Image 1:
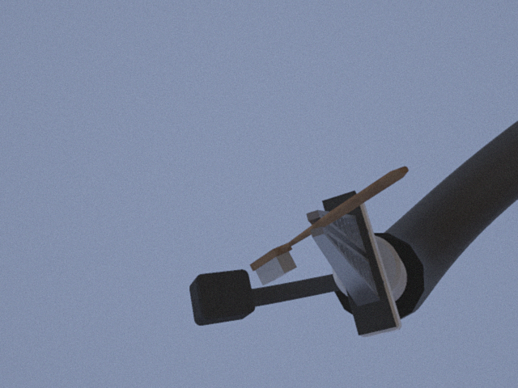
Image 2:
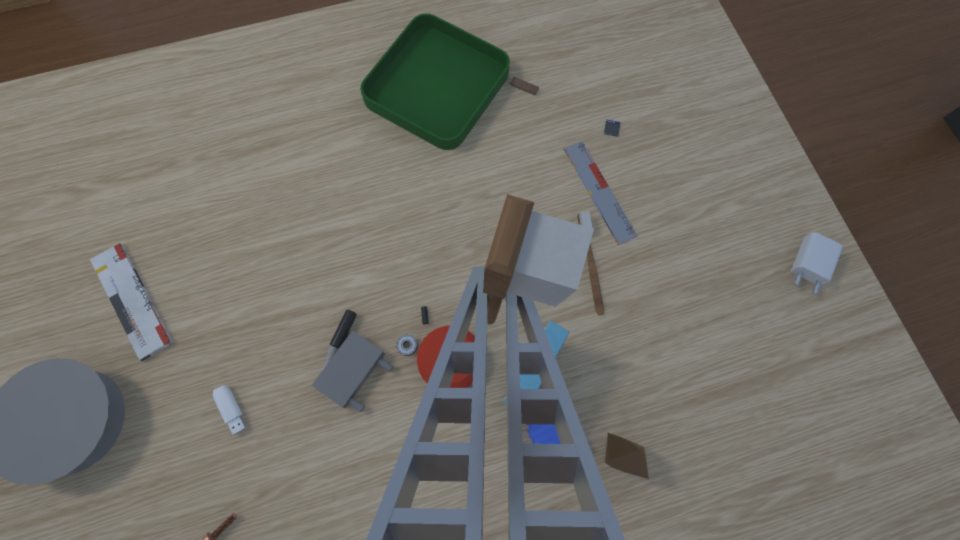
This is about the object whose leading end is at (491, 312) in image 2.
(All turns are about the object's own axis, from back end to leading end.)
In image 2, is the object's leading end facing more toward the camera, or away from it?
away
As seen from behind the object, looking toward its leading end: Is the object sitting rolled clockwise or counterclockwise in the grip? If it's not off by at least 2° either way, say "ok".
clockwise
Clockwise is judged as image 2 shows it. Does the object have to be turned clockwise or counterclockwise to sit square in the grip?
counterclockwise
